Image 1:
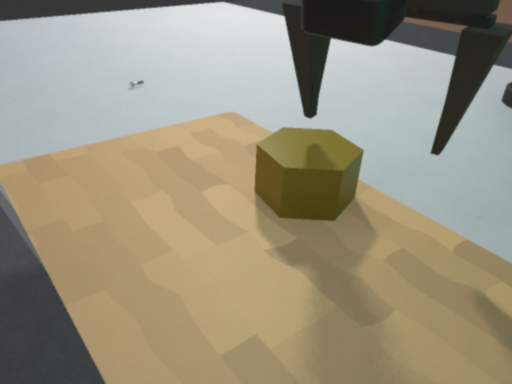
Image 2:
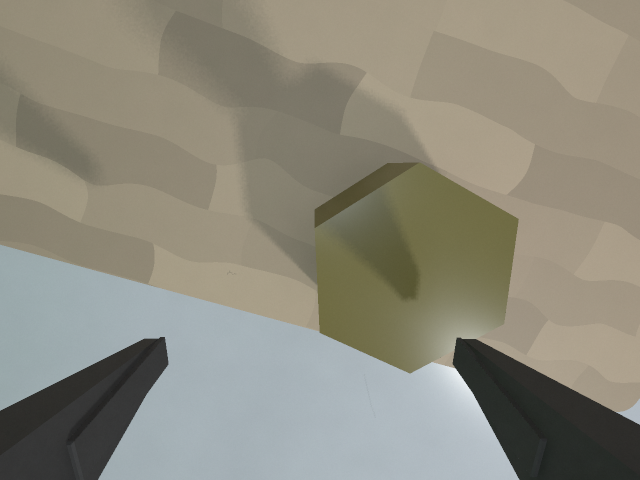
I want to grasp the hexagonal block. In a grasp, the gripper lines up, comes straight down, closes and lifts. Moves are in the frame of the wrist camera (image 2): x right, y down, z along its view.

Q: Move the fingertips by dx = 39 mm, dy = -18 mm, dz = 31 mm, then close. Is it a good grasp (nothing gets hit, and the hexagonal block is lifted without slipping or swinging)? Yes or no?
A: Yes

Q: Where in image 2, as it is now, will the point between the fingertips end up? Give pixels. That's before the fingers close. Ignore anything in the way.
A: (408, 278)
